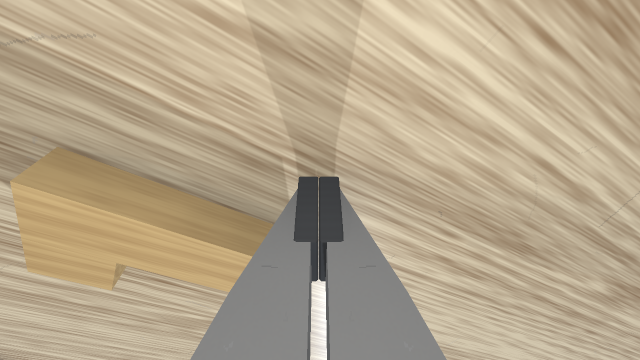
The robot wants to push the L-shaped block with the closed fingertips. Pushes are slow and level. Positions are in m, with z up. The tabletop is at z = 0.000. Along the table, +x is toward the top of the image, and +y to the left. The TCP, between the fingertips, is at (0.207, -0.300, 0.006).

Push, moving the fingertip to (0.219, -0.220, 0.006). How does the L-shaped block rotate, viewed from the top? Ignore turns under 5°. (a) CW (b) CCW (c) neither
b

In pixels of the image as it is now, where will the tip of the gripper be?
(56, 170)

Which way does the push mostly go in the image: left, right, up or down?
left

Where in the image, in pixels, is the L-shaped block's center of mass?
(155, 237)

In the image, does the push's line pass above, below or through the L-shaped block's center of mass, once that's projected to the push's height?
Above it
